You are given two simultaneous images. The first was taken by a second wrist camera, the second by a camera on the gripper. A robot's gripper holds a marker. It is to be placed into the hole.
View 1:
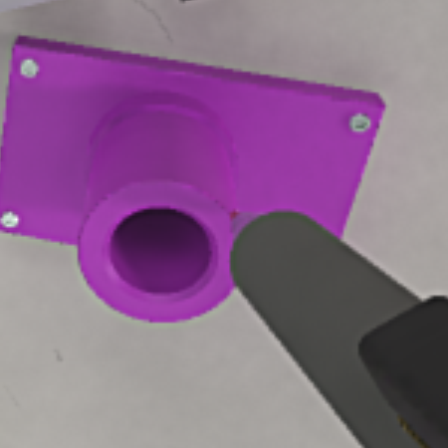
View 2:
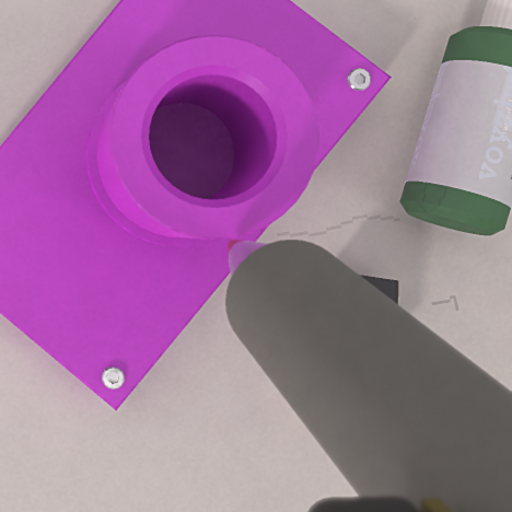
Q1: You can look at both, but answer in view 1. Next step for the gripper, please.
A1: Swing the marker's tail end 12° left and 11° to the far side, pivoting on its leading end. Shift the marker 17 mm left and 10 mm to the far side. Then guide it straight in.
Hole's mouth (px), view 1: (159, 255)
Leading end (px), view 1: (234, 215)
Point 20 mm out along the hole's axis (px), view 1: (159, 306)
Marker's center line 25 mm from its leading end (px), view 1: (273, 253)
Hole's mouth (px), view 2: (214, 136)
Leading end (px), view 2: (232, 244)
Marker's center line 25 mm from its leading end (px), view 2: (279, 291)
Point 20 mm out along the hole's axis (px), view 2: (235, 123)
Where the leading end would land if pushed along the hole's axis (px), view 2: (230, 244)
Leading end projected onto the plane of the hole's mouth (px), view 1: (234, 211)
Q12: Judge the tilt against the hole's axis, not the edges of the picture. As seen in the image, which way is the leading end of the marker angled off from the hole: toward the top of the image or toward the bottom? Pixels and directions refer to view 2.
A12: top
